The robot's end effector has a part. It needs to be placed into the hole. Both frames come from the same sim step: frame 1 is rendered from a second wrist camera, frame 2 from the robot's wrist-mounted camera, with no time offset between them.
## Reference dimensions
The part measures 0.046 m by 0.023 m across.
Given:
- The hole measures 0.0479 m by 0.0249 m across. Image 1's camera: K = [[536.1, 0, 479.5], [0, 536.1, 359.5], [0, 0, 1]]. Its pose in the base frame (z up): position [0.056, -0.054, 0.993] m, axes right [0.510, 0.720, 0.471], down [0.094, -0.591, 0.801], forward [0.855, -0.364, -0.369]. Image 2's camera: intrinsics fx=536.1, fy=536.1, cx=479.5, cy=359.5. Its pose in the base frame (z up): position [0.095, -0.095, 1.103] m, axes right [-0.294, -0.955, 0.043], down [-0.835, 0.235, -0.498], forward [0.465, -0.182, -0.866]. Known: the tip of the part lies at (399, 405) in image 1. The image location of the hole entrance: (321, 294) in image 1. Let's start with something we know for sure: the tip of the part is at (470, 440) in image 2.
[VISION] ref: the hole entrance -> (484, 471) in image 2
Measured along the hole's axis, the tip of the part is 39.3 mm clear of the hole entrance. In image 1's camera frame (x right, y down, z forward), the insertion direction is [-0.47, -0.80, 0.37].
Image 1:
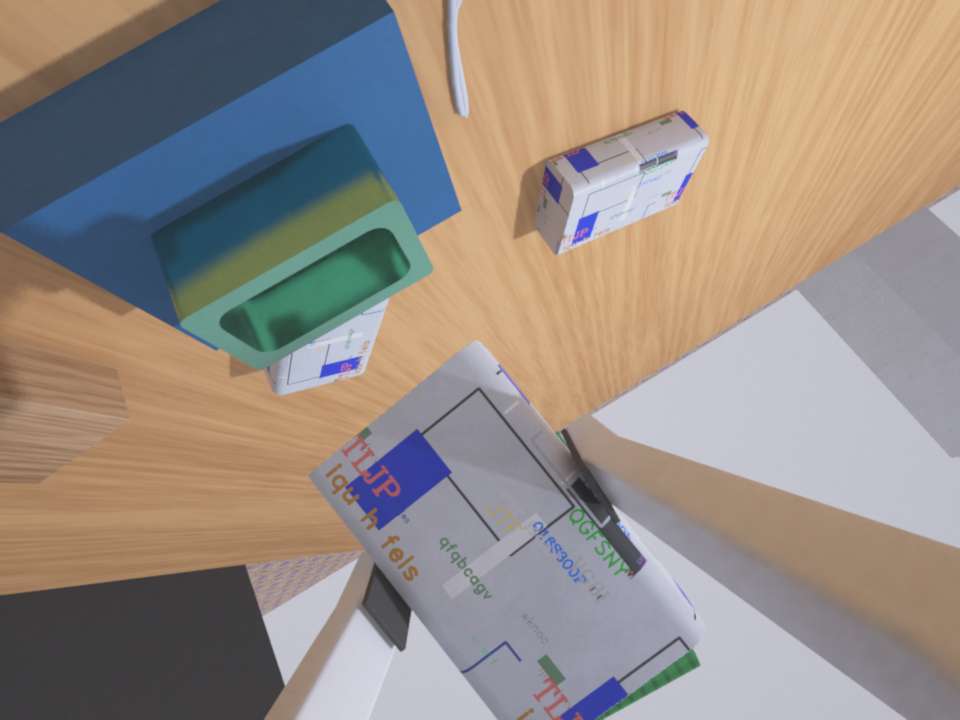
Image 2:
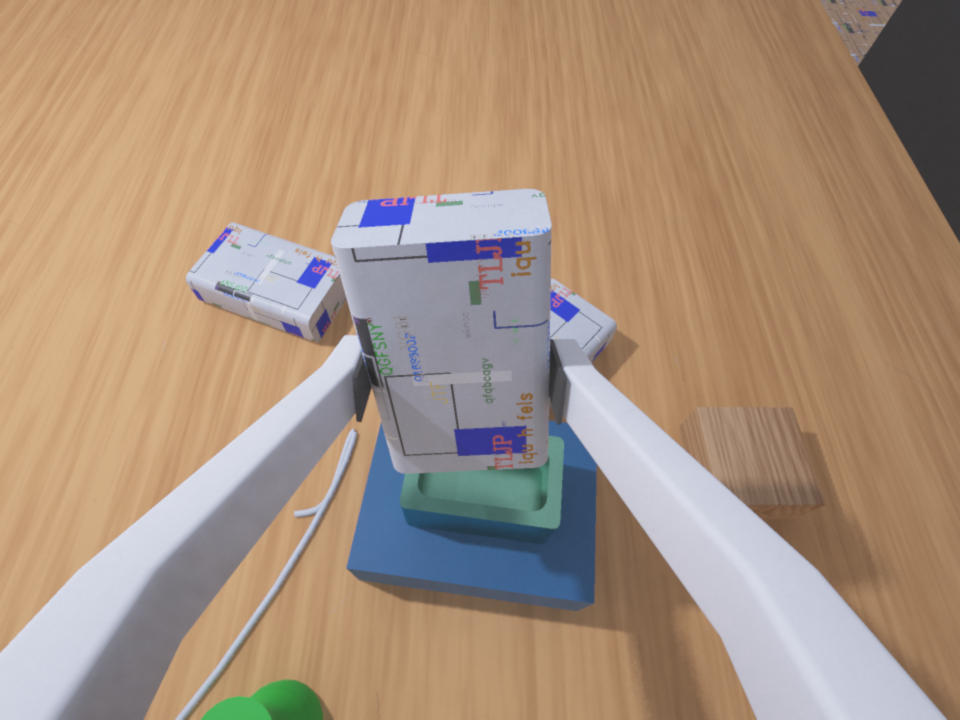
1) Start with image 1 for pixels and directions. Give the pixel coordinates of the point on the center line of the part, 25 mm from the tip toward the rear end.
(468, 493)

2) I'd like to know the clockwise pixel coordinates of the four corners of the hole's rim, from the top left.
(209, 321), (385, 221), (415, 271), (266, 356)

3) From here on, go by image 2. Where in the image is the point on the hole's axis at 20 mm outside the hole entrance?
(487, 452)

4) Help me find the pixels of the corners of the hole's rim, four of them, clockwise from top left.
(427, 431), (550, 448), (546, 513), (415, 495)

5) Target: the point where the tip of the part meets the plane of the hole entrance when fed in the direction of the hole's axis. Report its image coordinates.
(467, 479)

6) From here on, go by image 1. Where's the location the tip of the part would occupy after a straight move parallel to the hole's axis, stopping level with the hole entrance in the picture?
(334, 275)

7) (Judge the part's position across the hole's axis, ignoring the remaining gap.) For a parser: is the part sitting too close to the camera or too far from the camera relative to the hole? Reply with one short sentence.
It is too close to the camera.

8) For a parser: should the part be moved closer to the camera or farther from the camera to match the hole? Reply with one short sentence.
It should be moved farther from the camera.

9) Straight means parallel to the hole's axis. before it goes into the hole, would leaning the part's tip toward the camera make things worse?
yes

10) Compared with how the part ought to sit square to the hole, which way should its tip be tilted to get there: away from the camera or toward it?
Away from the camera

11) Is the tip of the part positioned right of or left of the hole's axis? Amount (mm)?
5.0 mm right

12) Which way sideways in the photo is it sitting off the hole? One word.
right

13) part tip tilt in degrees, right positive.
-12

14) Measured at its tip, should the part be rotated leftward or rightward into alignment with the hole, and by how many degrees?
Rightward, 12°

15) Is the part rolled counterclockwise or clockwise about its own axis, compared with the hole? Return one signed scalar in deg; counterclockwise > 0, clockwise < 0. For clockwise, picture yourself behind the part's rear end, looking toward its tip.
+8

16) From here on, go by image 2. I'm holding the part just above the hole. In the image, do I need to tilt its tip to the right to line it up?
No
